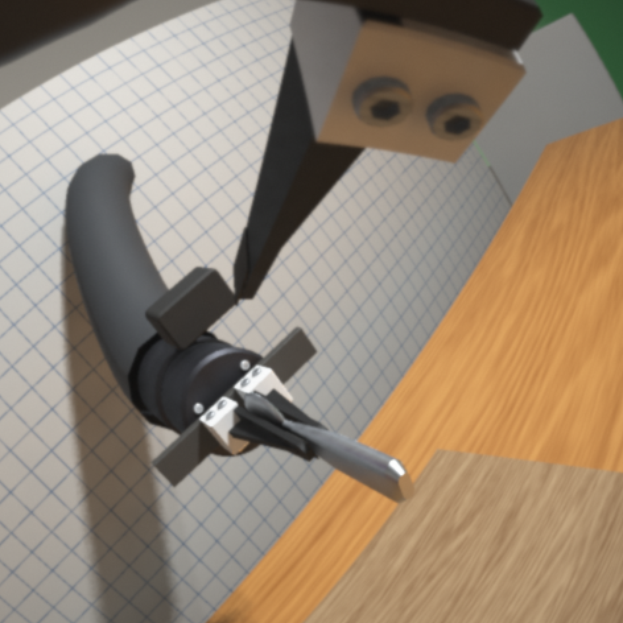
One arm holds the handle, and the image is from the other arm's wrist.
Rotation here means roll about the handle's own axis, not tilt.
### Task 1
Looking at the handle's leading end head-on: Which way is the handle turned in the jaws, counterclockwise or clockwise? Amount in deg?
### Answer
Clockwise, 7.5°
